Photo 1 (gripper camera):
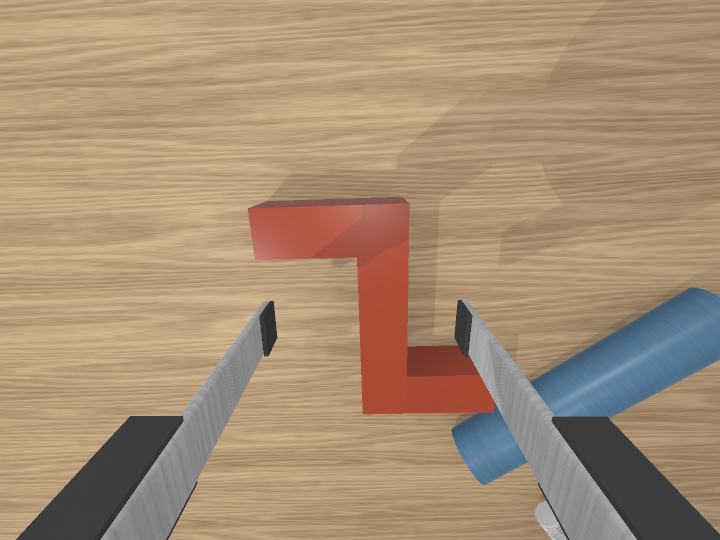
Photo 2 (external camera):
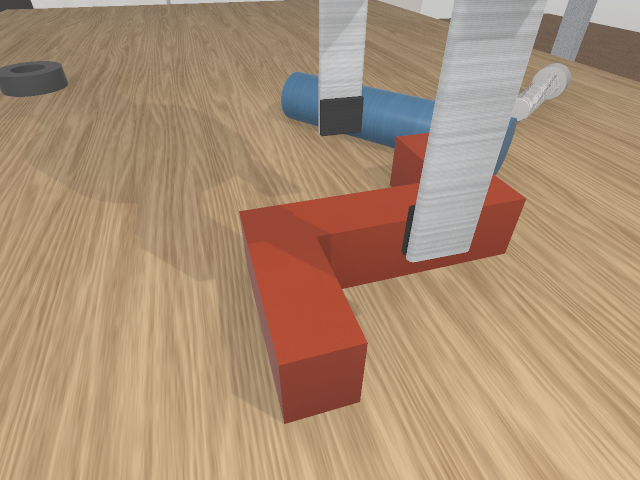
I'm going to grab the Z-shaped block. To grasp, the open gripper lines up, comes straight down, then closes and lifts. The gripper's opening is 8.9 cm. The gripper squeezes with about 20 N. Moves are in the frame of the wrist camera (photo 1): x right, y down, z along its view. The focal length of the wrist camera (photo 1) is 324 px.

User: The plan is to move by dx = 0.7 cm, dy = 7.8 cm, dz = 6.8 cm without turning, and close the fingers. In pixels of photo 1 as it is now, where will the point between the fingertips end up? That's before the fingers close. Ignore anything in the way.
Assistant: (373, 415)

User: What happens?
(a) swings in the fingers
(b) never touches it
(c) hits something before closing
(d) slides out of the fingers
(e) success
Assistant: b
